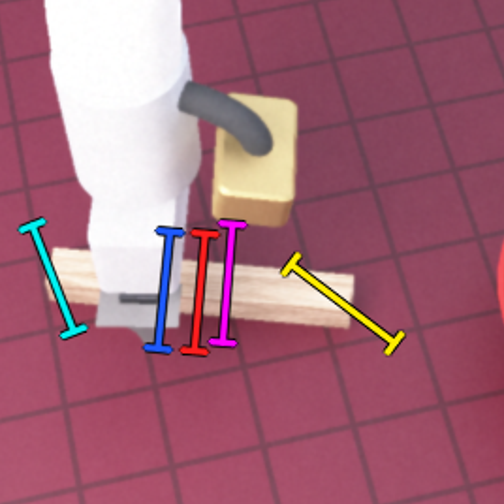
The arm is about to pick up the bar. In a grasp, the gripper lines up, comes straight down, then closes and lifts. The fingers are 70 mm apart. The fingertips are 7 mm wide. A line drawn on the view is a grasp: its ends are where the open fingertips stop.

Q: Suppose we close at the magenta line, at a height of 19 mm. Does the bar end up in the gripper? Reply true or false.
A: false
